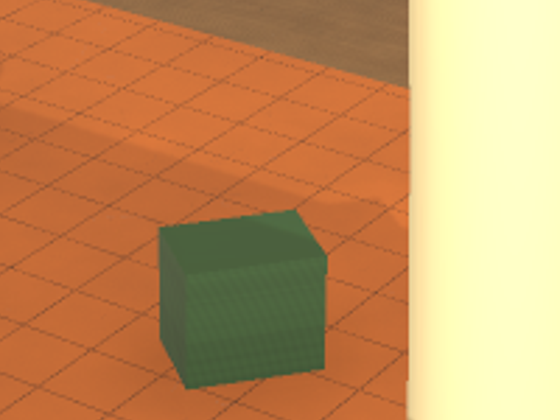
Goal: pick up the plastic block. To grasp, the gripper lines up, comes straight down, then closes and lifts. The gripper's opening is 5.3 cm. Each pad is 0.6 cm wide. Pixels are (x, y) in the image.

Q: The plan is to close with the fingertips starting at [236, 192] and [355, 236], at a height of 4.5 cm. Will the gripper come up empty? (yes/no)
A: yes
